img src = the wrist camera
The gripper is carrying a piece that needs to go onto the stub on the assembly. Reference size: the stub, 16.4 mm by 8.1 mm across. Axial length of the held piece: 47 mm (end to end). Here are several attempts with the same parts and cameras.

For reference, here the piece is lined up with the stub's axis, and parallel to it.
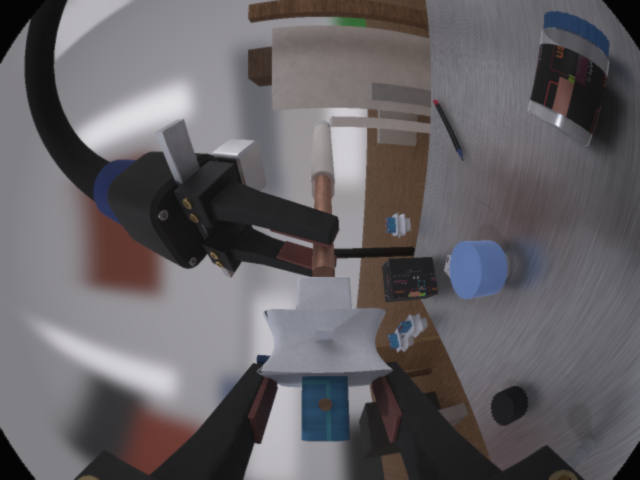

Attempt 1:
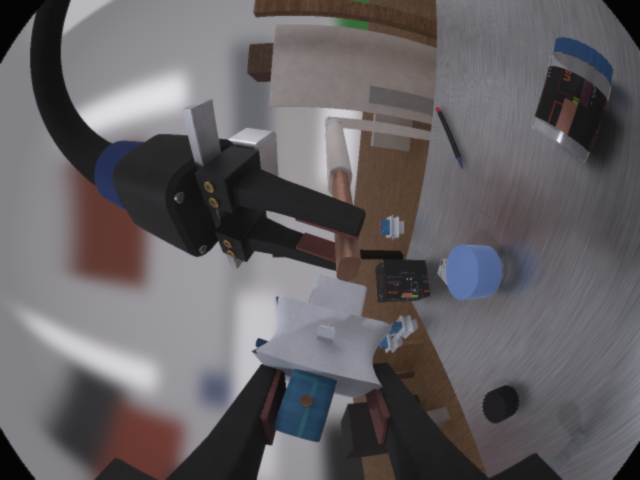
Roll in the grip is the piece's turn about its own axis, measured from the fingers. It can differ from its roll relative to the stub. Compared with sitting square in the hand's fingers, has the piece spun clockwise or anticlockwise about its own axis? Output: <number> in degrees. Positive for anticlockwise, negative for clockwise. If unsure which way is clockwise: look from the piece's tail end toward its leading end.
-3.2

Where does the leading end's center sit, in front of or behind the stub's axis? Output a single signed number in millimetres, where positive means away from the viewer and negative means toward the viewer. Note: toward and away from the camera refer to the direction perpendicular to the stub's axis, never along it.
+1.4
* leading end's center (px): [338, 298]
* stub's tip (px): [348, 269]
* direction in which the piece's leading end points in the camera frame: [0.26, -0.72, 0.65]
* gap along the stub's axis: 11.2 mm

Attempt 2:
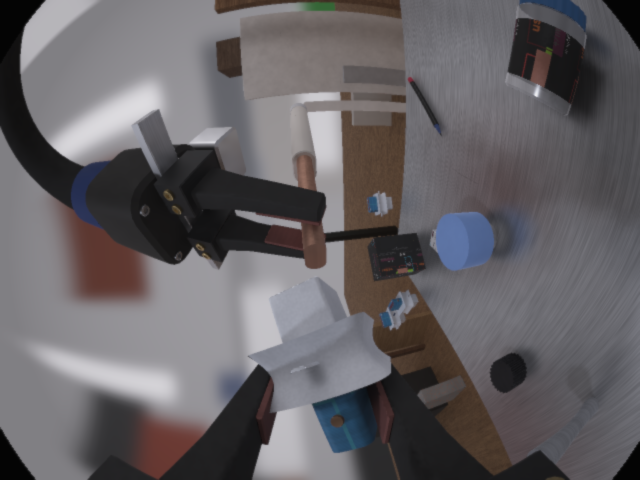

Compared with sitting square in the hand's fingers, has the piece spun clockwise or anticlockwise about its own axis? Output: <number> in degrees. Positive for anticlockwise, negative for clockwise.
+16.9

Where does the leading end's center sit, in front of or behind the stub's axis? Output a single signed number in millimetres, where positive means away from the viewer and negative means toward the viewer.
-0.2
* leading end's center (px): [306, 294]
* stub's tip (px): [315, 257]
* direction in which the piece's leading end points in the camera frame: [-0.36, -0.82, 0.44]
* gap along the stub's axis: 14.3 mm

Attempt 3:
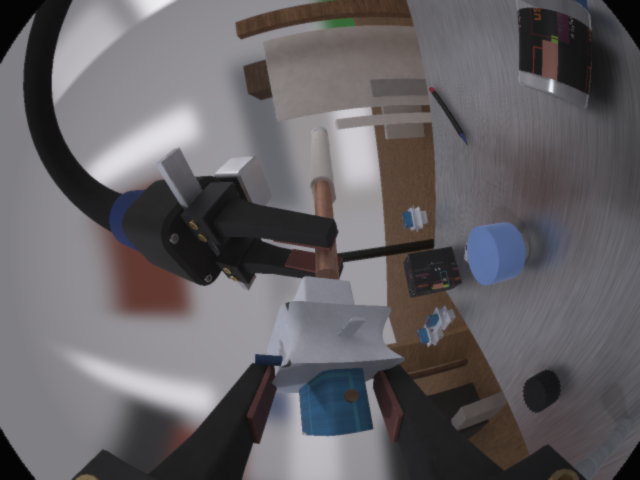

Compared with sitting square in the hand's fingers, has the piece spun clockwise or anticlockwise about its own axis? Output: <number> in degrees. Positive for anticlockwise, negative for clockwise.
-18.0

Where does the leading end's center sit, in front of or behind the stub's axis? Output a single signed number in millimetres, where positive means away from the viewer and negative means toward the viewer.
+0.2
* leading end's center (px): [317, 298]
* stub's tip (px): [328, 281]
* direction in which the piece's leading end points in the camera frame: [-0.10, -0.71, 0.70]
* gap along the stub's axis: 7.0 mm

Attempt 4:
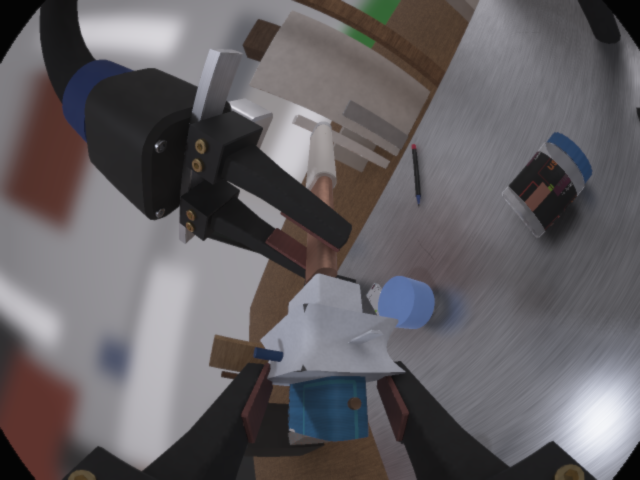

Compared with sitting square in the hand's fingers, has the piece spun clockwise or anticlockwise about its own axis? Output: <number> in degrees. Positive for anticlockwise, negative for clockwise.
-28.6

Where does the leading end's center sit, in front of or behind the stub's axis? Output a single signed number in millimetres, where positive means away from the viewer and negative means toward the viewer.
+0.3
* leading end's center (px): [322, 294]
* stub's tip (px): [320, 279]
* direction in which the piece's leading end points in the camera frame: [-0.01, -0.77, 0.64]
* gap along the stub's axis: 6.4 mm

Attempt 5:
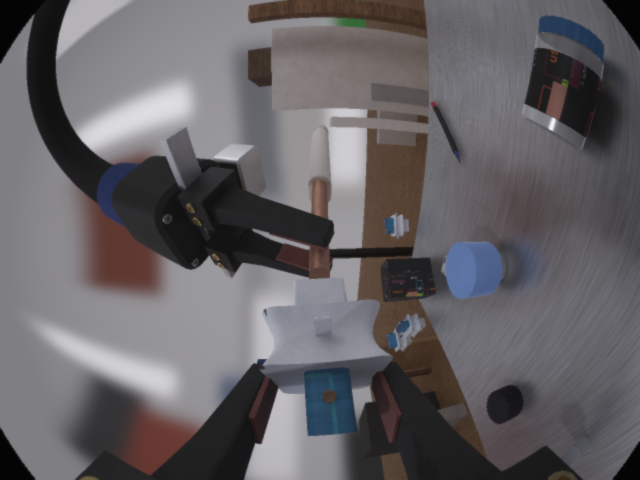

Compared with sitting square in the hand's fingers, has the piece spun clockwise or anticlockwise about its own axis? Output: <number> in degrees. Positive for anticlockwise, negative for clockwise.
+0.5

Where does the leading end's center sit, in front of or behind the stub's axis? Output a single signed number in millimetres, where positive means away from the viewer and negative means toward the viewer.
-1.7
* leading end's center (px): [319, 298]
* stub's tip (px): [319, 279]
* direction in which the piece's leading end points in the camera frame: [-0.08, -0.69, 0.72]
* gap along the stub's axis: 9.4 mm

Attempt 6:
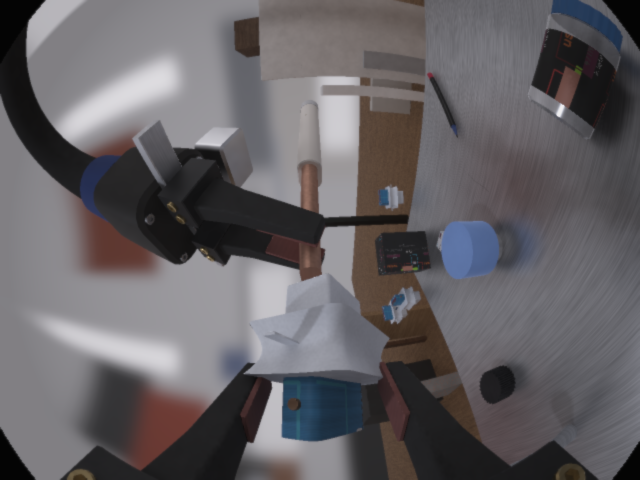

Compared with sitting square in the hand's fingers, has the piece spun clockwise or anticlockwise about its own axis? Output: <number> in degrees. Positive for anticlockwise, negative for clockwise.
+30.2

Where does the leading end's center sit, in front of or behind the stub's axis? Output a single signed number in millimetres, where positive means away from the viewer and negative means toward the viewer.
-2.1
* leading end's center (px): [325, 294]
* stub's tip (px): [311, 276]
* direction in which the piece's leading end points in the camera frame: [-0.01, -0.77, 0.64]
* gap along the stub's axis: 8.2 mm
